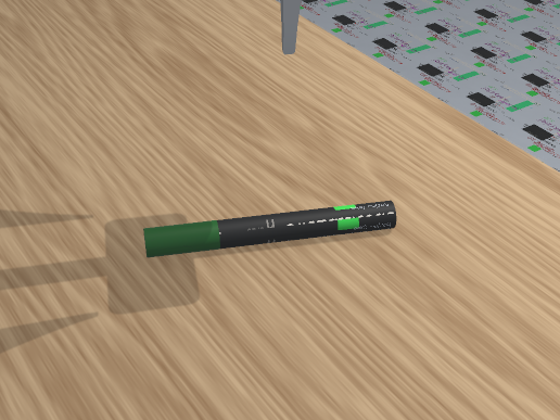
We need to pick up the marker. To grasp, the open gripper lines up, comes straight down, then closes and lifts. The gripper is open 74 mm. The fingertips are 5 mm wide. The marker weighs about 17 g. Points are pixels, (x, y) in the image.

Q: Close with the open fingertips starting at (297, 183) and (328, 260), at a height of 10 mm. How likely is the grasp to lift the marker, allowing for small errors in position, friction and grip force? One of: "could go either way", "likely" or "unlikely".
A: could go either way
